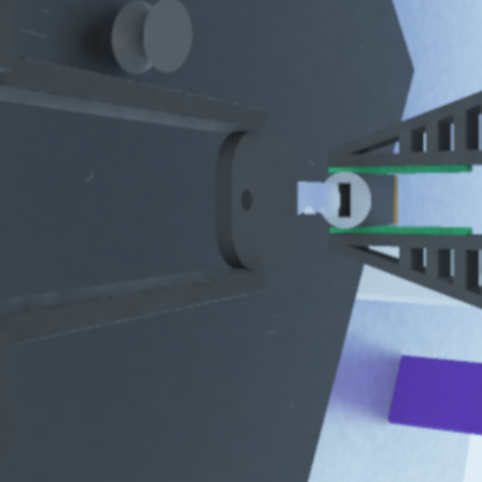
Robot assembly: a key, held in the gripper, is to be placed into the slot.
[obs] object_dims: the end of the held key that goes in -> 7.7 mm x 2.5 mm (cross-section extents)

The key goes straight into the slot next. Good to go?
Yes. It's lined up and straight, so push it straight in.
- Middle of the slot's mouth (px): [344, 200]
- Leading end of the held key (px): [335, 200]
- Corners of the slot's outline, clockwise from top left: [338, 182], [350, 182], [350, 217], [338, 217]
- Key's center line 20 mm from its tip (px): [296, 200]
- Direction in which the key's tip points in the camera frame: [0.39, 0.00, 0.92]
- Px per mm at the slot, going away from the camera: 3.8
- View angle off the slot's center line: 23 degrees
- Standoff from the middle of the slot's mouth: 6.4 mm
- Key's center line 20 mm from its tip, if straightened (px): [296, 200]
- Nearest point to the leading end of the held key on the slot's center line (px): [333, 200]
